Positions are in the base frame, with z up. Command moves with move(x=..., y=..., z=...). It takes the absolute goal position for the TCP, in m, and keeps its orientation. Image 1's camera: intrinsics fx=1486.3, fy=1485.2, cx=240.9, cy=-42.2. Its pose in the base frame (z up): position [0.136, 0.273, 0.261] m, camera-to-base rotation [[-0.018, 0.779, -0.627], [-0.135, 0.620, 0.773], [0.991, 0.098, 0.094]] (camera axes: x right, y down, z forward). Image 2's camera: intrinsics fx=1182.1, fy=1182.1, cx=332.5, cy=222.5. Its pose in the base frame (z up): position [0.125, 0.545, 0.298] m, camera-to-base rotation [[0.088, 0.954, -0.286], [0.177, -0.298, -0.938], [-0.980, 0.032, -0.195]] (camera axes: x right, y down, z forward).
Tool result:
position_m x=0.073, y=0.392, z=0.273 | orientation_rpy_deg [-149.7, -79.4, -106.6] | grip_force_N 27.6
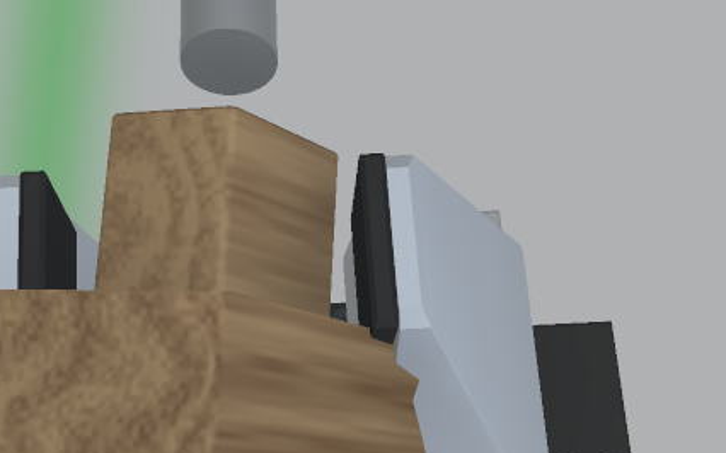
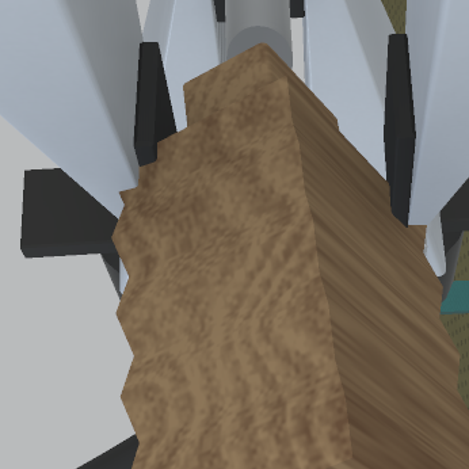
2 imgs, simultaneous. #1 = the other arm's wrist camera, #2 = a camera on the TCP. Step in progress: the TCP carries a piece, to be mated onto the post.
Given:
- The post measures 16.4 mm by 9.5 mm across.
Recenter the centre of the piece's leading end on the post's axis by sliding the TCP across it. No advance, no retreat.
move(x=0.073, y=0.392, z=0.273)
